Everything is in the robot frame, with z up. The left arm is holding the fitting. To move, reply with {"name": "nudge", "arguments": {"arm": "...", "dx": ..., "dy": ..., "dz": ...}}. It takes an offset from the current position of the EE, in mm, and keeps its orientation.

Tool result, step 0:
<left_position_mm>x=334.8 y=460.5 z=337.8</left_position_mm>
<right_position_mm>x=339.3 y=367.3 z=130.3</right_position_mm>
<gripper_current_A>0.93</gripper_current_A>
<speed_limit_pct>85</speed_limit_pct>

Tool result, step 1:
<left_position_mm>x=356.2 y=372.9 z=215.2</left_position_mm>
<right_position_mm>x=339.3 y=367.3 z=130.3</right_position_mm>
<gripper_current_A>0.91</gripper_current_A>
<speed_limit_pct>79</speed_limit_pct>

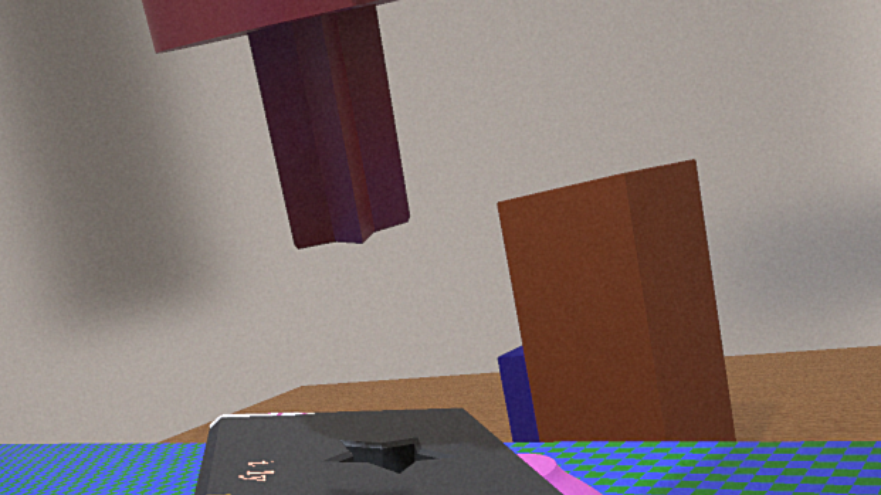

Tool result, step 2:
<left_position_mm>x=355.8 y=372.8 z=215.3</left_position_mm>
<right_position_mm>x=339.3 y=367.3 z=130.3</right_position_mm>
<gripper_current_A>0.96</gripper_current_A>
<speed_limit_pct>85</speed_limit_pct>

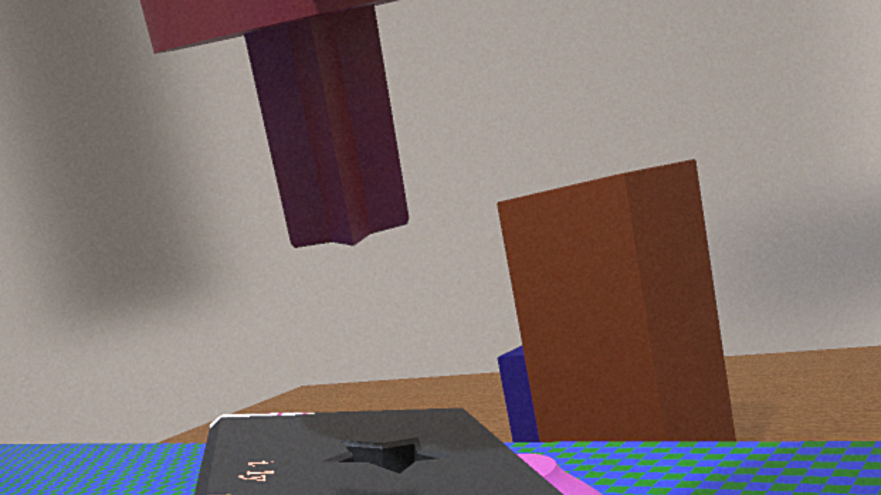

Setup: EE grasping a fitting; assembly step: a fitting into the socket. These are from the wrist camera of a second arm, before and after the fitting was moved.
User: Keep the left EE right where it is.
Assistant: {"name": "nudge", "arguments": {"arm": "left", "dx": 0.0, "dy": 0.0, "dz": 0.0}}

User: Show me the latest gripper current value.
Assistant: 0.96 A
